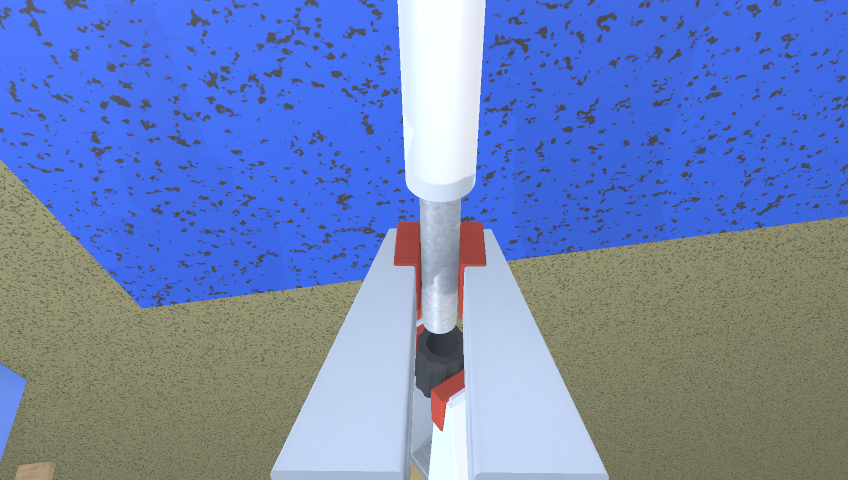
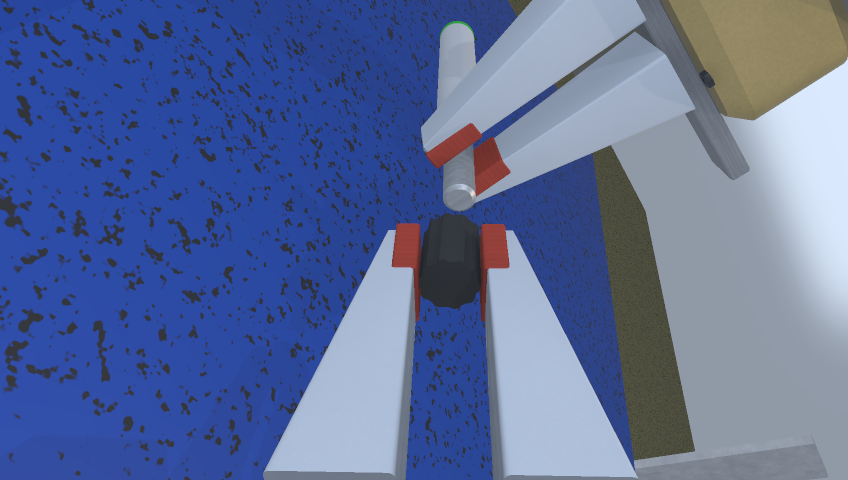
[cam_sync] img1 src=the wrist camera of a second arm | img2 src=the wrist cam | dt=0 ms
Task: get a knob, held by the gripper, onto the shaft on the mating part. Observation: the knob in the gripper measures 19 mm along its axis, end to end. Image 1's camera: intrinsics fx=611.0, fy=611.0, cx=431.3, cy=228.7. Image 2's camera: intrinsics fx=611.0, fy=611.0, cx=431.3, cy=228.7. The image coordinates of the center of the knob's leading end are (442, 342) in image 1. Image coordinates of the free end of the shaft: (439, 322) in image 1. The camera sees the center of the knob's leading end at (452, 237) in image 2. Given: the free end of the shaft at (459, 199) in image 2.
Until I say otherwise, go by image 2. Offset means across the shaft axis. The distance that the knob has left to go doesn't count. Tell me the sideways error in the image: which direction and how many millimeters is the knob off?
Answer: Left, 1.8 mm

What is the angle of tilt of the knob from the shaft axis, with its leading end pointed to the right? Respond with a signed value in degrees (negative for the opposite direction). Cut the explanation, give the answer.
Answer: 2.6

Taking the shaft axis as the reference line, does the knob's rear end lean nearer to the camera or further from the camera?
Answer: nearer

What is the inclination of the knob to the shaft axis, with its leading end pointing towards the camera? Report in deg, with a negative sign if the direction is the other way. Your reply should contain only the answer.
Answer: -2.2

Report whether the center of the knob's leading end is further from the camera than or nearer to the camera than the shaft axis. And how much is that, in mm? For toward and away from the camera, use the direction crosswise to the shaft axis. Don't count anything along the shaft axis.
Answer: 2.4 mm further

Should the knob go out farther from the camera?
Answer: No
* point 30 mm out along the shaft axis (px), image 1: (439, 385)
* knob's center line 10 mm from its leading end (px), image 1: (440, 362)
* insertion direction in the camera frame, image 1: [-0.01, -0.72, -0.70]
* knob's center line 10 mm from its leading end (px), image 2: (450, 261)
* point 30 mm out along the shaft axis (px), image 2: (460, 274)
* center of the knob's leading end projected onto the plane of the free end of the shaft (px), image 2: (452, 207)
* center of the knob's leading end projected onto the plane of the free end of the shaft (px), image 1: (443, 313)

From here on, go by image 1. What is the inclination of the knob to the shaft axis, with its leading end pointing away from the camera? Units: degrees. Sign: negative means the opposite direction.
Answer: -0.8
